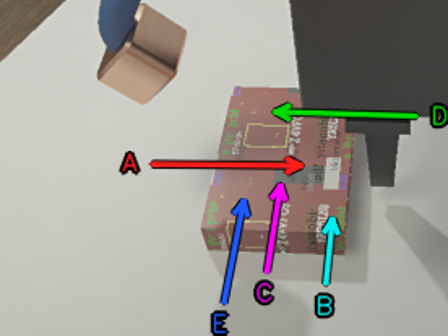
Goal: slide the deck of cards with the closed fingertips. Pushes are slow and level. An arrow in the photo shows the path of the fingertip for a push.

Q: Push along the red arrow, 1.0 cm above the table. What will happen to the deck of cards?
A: It slides along with almost no turn.
